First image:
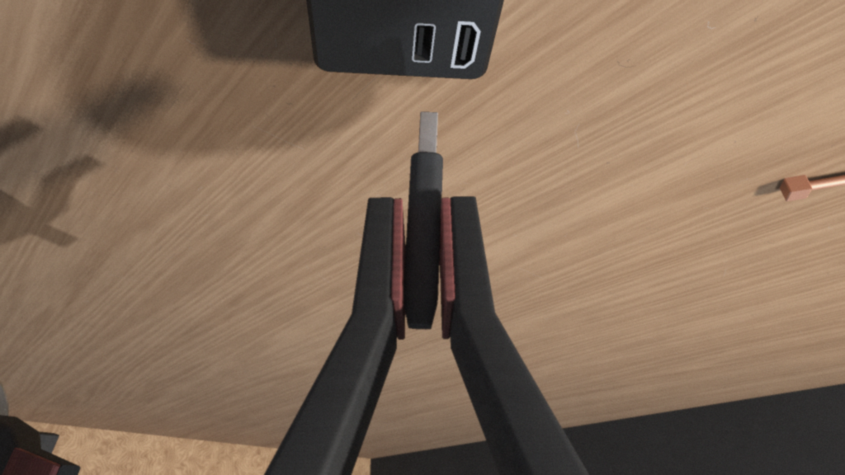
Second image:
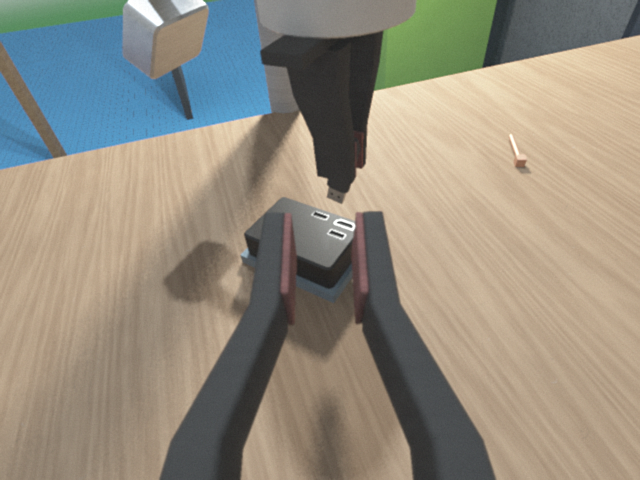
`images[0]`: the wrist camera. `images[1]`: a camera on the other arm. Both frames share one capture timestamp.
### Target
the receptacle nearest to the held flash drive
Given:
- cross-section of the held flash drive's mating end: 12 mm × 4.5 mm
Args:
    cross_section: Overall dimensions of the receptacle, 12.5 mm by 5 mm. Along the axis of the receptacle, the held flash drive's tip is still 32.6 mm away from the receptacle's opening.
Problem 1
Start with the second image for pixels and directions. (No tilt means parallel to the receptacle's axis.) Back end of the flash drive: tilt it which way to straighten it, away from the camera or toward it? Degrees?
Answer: Away from the camera, 9°

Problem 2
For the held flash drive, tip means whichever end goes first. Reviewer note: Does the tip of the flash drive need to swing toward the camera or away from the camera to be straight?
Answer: The tip needs to swing 9° toward the camera.

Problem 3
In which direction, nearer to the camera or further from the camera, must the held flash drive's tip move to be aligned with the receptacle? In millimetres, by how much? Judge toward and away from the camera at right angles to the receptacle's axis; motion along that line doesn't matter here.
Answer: 1 mm nearer

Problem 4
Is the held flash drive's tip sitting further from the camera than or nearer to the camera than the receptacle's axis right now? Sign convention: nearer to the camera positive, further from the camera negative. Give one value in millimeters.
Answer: -1

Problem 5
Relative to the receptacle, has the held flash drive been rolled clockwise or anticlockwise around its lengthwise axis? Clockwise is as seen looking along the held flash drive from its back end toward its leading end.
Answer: anticlockwise
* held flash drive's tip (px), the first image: (429,123)
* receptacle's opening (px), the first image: (423,43)
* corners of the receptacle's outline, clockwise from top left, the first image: (416,24), (434,25), (429,61), (413,60)
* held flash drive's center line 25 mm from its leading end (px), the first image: (424,212)
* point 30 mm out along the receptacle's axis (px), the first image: (425,117)
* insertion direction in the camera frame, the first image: [-0.01, -0.85, 0.52]
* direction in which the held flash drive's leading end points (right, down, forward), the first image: [0.05, -0.95, 0.31]
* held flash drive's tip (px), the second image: (335,199)
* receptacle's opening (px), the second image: (336,234)
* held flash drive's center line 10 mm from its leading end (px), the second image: (337,189)
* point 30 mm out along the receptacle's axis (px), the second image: (335,202)
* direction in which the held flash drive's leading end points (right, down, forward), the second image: [-0.12, 0.59, 0.79]
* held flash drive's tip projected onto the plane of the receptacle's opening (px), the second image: (336,233)
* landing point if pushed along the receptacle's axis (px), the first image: (426,42)

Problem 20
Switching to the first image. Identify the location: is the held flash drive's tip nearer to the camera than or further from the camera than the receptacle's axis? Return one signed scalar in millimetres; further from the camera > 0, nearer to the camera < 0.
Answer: 0

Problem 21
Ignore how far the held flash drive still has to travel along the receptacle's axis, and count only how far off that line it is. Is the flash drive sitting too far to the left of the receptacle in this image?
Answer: No

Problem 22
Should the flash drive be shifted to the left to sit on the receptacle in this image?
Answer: Yes

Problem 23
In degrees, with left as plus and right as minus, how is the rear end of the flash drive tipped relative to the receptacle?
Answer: +4°
